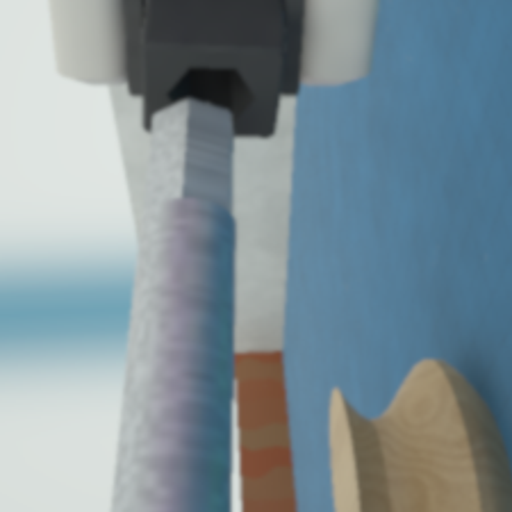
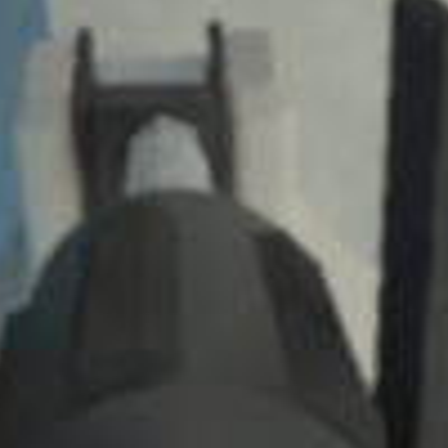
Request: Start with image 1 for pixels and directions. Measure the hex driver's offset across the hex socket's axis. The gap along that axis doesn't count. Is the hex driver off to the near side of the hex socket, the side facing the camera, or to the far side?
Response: far
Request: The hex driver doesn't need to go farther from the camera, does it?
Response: No, it doesn't.
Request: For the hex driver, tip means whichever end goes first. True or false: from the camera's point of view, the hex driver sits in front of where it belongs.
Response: False
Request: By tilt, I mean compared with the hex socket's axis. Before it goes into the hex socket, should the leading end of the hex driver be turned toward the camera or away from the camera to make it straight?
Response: away
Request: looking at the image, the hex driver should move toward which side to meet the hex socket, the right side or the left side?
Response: the right side
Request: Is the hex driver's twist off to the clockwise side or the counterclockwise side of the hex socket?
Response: clockwise
